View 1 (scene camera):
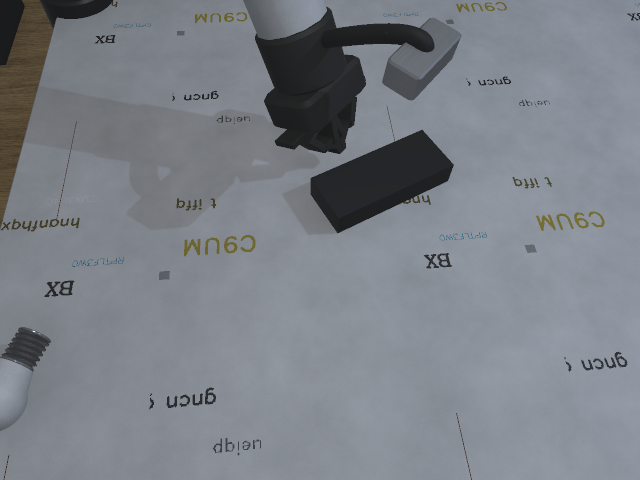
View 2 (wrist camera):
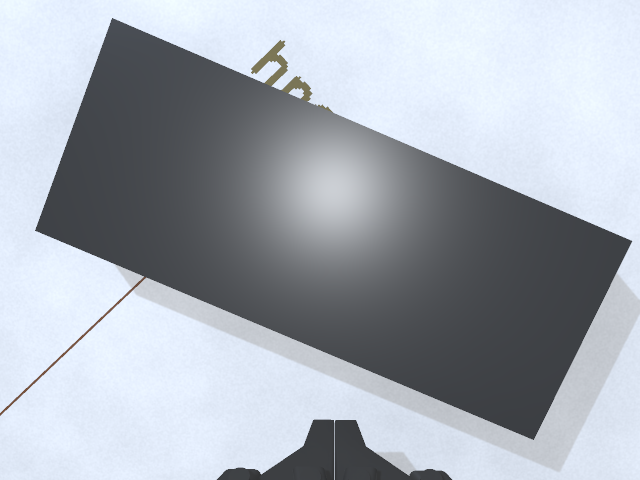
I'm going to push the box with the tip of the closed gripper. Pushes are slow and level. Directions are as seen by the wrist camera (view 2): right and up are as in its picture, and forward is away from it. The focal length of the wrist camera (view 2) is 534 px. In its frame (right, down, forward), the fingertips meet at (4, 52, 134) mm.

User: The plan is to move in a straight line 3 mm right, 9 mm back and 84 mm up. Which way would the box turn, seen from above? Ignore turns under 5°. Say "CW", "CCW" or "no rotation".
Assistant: CCW
